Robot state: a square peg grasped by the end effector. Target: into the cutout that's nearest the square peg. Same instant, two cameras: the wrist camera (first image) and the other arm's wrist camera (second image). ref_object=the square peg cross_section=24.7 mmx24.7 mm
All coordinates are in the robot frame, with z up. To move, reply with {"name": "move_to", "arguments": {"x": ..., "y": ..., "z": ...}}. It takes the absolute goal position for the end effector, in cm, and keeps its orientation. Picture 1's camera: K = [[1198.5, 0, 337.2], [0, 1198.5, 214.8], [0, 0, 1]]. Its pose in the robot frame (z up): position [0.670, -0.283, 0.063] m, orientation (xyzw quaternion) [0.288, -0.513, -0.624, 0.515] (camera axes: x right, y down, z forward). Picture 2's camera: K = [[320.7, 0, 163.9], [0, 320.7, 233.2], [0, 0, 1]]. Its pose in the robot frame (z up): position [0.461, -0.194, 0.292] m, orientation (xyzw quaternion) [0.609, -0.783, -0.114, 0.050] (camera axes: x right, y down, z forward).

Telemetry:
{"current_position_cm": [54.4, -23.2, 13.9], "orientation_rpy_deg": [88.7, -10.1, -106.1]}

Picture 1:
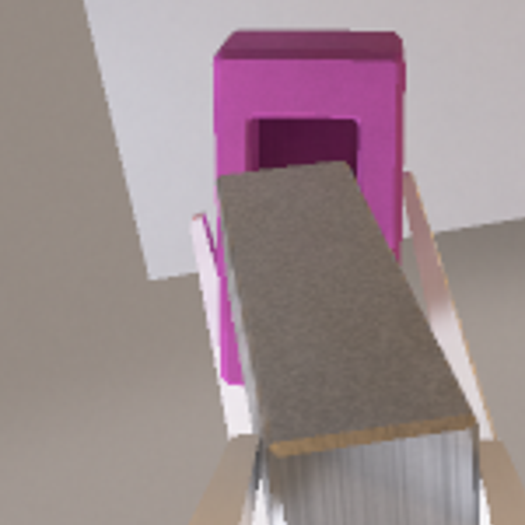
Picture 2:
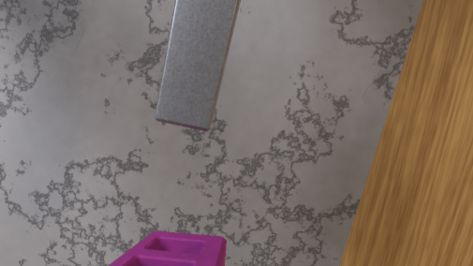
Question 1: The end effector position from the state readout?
[54.4, -23.2, 13.9]
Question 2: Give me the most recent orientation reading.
[88.7, -10.1, -106.1]
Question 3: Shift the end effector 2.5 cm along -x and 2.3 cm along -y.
{"name": "move_to", "arguments": {"x": 51.9, "y": -25.5, "z": 13.9}}
